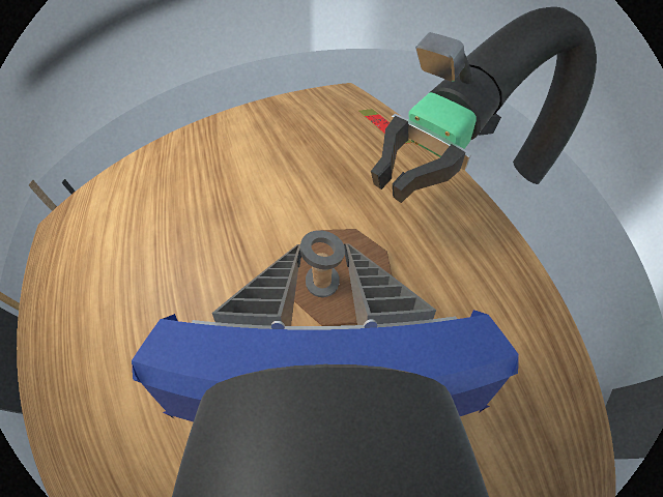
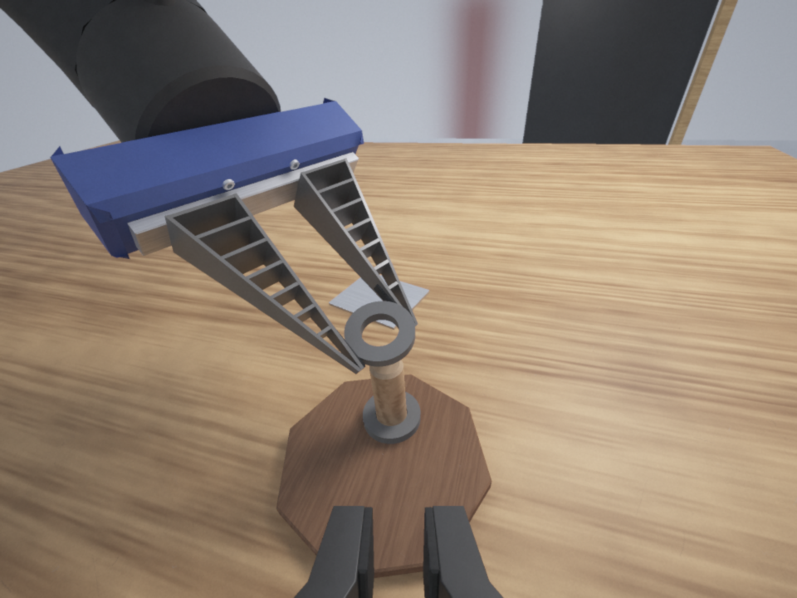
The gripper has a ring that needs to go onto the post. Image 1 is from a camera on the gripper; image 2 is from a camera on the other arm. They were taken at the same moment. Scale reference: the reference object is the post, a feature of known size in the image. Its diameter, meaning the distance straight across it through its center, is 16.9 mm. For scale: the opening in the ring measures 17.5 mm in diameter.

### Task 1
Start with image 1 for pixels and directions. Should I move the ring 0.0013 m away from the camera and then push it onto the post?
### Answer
No. Tilt the ring's back end 12° left and 10° towards the camera, pivoting on its lower end. Then make that move, and slide it straight on.
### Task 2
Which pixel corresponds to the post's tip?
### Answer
(321, 261)
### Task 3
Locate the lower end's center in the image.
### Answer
(321, 251)
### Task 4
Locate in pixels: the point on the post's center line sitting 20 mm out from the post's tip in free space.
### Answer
(321, 248)
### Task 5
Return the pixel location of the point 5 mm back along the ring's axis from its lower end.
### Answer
(323, 247)
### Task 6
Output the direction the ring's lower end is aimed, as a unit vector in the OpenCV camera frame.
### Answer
[-0.23, 0.63, 0.74]
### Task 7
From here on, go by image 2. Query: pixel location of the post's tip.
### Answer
(386, 363)
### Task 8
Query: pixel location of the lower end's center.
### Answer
(380, 335)
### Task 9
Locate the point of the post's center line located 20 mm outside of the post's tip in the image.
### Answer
(382, 333)
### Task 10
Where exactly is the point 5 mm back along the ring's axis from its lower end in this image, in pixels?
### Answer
(379, 329)
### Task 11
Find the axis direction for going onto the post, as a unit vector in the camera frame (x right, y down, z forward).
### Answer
[0.06, 0.80, 0.60]
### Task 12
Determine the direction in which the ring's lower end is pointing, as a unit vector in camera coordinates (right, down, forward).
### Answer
[0.06, 0.60, 0.79]
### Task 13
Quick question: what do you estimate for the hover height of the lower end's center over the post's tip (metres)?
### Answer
0.0180
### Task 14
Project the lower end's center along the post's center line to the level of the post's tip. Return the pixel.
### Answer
(383, 362)
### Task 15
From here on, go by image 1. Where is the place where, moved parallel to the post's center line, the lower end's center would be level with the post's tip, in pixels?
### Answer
(322, 262)
